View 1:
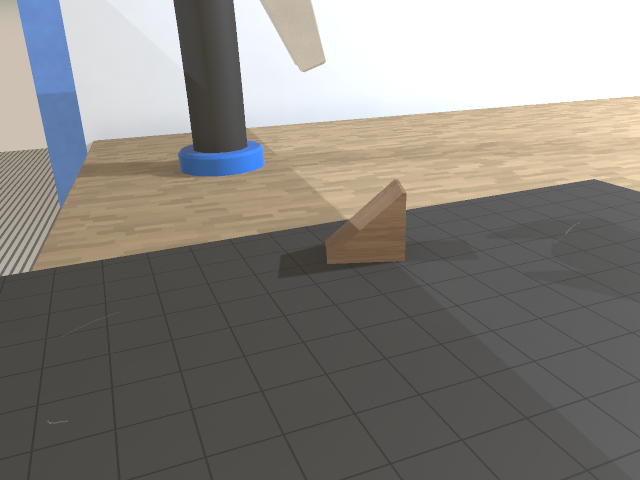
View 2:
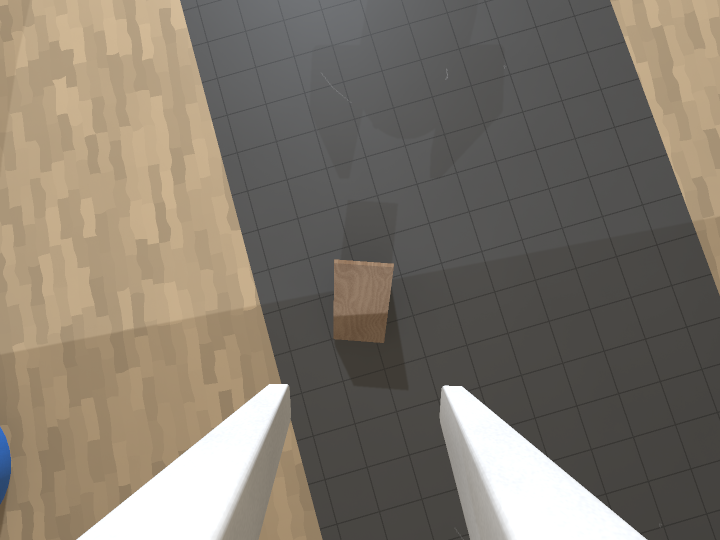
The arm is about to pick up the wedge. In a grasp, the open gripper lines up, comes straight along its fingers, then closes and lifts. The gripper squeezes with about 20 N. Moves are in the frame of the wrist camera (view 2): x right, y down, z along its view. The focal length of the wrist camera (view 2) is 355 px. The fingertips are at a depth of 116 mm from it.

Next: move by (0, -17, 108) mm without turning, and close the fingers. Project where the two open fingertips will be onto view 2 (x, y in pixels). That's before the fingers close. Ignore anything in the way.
(324, 311) and (402, 312)

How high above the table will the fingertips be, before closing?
9 mm

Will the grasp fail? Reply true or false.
false
